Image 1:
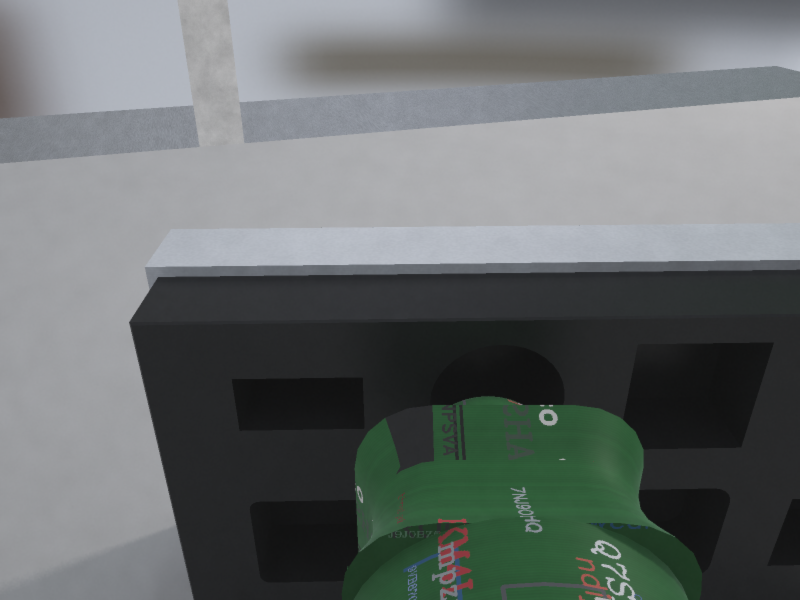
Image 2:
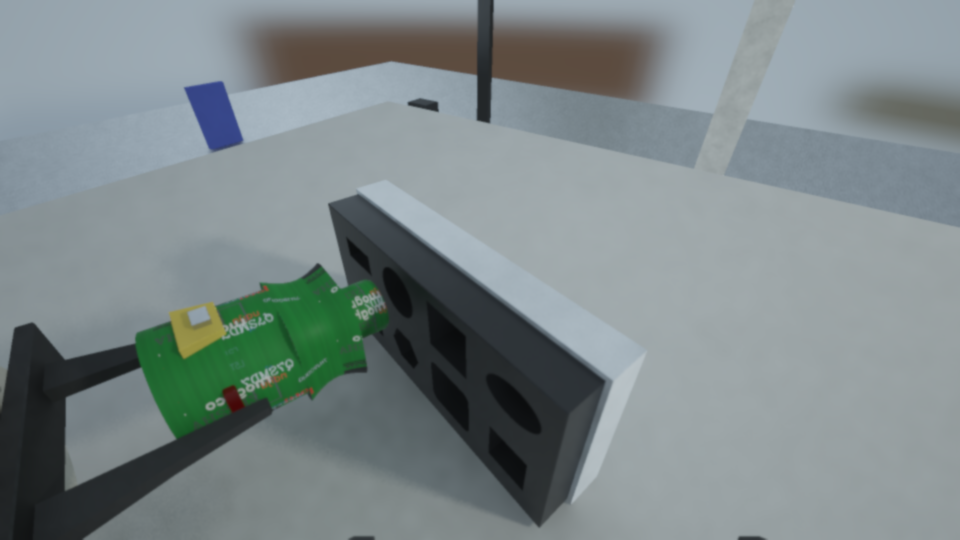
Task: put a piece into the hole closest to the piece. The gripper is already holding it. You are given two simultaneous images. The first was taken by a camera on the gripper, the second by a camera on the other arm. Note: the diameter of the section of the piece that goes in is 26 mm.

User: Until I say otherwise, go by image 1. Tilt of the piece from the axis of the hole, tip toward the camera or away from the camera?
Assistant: away

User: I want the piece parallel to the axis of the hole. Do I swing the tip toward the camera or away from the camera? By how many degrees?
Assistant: toward, 2.6 deg

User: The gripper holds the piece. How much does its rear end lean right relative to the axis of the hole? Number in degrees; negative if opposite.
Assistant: -0.9

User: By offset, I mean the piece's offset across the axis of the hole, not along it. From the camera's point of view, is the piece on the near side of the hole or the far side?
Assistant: The far side.

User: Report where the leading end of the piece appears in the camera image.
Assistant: (484, 448)

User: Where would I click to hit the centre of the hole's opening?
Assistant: (497, 401)

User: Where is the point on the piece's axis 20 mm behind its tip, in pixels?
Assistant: (496, 523)

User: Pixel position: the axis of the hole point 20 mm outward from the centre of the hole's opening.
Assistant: (512, 469)

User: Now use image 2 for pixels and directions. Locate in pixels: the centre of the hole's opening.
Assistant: (397, 292)

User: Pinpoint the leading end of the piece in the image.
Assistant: (376, 303)

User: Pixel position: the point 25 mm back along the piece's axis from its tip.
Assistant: (326, 324)

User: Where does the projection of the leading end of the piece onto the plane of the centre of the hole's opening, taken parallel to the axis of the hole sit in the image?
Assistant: (394, 294)

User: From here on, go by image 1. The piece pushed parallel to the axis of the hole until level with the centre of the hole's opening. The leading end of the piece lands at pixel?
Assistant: (478, 416)

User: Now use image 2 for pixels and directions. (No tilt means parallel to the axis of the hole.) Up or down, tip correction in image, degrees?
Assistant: Up 2.7°
